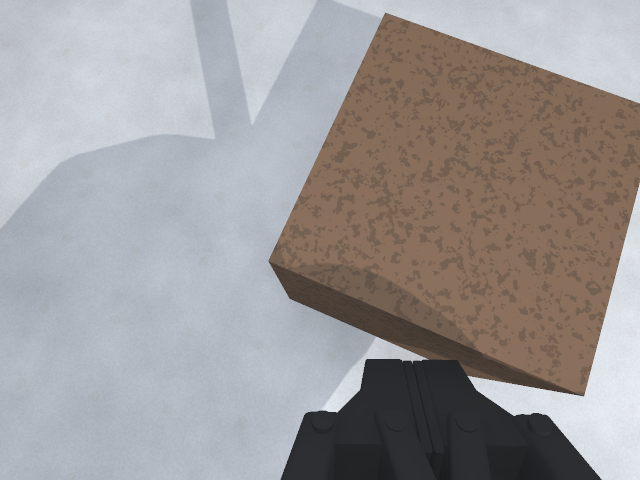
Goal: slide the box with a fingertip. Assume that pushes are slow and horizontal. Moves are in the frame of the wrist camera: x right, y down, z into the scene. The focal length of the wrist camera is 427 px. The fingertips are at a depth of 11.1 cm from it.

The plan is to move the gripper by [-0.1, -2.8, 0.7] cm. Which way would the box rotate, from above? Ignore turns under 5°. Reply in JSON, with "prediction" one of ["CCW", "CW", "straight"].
{"prediction": "CW"}

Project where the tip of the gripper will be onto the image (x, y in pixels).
[399, 270]

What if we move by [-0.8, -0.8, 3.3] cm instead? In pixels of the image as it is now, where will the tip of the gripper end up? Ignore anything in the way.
[365, 325]

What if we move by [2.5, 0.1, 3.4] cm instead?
[462, 351]

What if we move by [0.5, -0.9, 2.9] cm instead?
[406, 325]
